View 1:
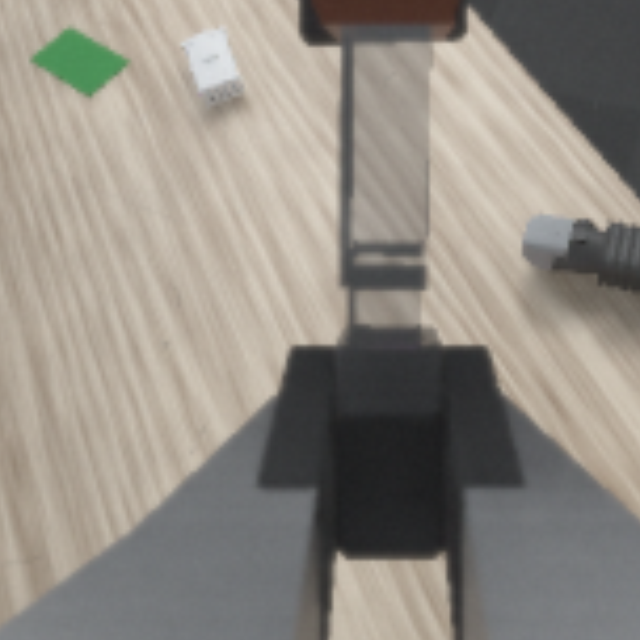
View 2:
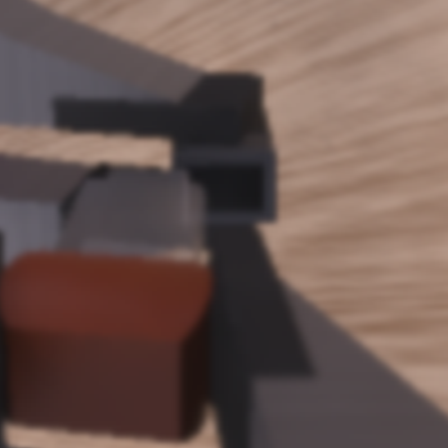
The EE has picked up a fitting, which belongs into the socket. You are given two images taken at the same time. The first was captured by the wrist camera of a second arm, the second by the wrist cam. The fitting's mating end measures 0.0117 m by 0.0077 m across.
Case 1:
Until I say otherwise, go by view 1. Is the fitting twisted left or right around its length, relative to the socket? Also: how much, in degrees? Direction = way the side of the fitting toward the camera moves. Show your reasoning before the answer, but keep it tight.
Across its tip, its midline runs from x=352, y=335 to x=419, y=337
Matched to the socket, that would run from x=352, y=336 to x=419, y=337
So it's rolled about 2° left
Answer: Left, 2 degrees
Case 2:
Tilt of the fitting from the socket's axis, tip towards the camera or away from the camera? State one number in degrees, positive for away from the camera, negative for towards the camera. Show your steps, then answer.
If it were straight, the fitting would be seen about 82° from end-on
It's seen about 77° from end-on
Its tail end leans 82 - 77 = 5° towards the camera, so its tip points away from the camera
Answer: 5
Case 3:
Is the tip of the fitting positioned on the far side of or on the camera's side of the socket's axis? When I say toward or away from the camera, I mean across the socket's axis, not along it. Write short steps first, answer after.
View 1: tip at x=385, y=336, socket at x=388, y=334
View 2: tip at x=150, y=191, socket at x=224, y=188
Let g be the gap along the axis, d the offset away from view 1's camera, and s the offset to the right in view 1
s ≈ -0.4 mm
In view 1 it looks -0.2 mm out along the axis: 0.99 g + 0.14 d = -0.2
In view 2 it looks -11.3 mm across the axis (right is positive): 1.0 d - 0.07 s = -11.3
Solving: g = 1.4 mm, d = -11.3 mm
Answer: Camera's side
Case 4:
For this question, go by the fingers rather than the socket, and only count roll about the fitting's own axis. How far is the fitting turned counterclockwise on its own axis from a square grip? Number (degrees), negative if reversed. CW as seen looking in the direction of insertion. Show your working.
Across its tip, its midline runs from x=352, y=335 to x=419, y=337
Square in the fingers, that would run from x=352, y=335 to x=419, y=337
So it's rolled about 0°
Answer: 0
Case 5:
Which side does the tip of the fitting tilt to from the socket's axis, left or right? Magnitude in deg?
Left, 1 degree
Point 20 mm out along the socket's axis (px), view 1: x=387, y=169
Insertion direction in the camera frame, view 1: [0.01, 1.00, -0.04]
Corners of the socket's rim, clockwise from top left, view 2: x=184, y=165, x=264, y=163, x=264, y=212, x=185, y=213
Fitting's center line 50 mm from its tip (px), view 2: x=93, y=385
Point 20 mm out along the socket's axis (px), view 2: x=230, y=247
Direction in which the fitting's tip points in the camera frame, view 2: [0.18, -0.27, 0.95]
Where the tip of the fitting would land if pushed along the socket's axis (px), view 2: x=150, y=187
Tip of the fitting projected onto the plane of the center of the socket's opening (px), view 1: x=385, y=349
